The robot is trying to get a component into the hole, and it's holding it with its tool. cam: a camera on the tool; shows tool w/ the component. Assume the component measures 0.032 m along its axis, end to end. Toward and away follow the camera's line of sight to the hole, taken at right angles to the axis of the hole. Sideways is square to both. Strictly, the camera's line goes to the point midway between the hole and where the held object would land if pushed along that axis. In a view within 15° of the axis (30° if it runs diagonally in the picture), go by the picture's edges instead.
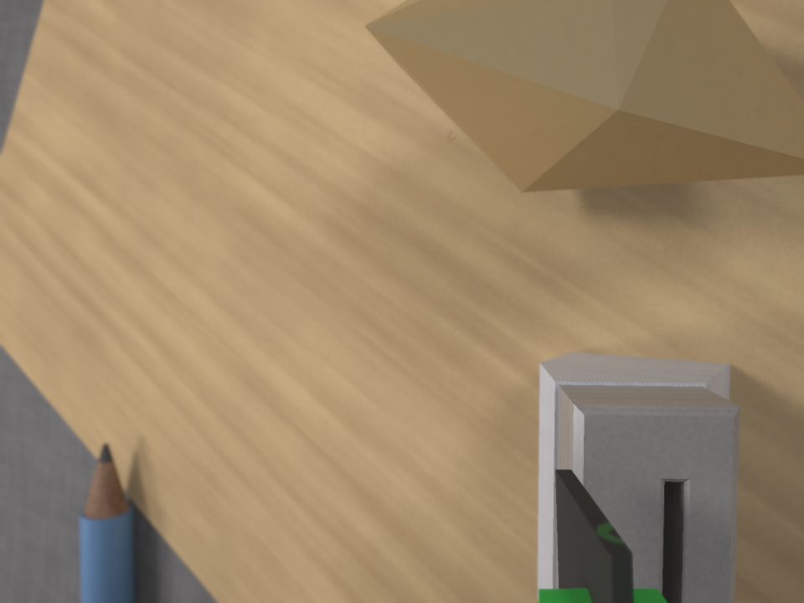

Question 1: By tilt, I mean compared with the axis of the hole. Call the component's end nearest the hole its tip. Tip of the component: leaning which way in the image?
Left

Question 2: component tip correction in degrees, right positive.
2.2

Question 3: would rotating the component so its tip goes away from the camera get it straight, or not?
no

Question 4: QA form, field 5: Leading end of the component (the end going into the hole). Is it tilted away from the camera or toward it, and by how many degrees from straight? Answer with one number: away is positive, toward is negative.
2.8°

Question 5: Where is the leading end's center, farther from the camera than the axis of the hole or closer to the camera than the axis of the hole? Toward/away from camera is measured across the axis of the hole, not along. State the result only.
Closer

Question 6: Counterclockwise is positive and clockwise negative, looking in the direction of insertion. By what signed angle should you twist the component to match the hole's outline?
-1.8°

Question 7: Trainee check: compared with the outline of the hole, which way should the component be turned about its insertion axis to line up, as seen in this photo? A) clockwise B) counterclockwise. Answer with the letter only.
A
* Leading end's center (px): (565, 559)
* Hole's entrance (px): (673, 569)
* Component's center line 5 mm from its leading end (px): (572, 573)
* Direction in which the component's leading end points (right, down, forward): [0.06, 0.01, 1.00]
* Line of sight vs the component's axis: 21.3°
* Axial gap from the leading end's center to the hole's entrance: 6 mm
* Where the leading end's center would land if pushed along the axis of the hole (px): (559, 541)
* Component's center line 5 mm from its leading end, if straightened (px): (571, 576)
